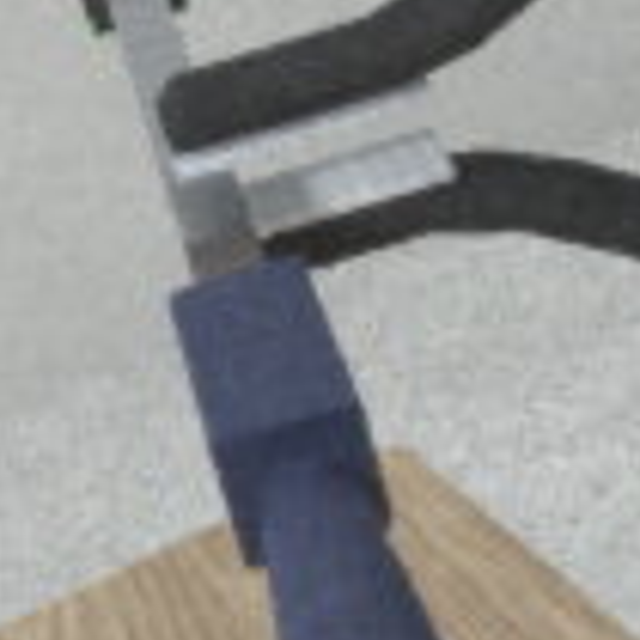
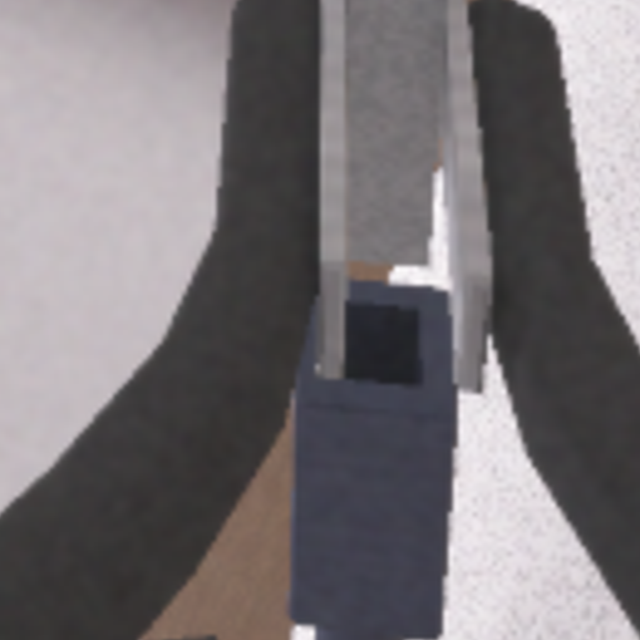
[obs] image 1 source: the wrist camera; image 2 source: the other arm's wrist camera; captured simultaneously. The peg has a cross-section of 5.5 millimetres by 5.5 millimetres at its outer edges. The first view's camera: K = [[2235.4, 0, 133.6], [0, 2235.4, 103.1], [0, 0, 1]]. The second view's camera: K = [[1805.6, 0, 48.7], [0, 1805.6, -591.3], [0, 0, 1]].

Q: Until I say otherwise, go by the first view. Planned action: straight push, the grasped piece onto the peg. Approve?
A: Yes. It's lined up and straight, so push it straight on.

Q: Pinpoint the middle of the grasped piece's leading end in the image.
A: (249, 329)

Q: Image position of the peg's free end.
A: (228, 267)

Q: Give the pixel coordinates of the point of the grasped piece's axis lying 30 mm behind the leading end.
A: (333, 576)

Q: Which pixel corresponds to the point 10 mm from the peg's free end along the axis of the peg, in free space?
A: (250, 331)

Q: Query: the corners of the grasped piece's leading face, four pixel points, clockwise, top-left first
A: (164, 291), (300, 249), (332, 367), (200, 407)

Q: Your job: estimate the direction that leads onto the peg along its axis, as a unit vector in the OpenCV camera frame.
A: [-0.12, -0.39, 0.91]

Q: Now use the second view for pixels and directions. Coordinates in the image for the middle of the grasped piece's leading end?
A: (374, 342)

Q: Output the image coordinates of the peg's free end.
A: (382, 227)

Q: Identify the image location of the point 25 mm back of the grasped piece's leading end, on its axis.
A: (362, 604)

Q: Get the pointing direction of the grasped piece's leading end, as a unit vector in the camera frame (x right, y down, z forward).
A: [-0.03, -0.92, -0.39]

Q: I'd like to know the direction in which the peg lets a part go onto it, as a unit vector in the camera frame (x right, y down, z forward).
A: [-0.03, -0.92, -0.39]

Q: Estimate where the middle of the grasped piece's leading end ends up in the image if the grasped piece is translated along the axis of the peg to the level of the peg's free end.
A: (380, 226)

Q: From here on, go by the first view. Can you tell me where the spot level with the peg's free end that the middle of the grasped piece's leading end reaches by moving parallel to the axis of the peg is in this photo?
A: (227, 266)
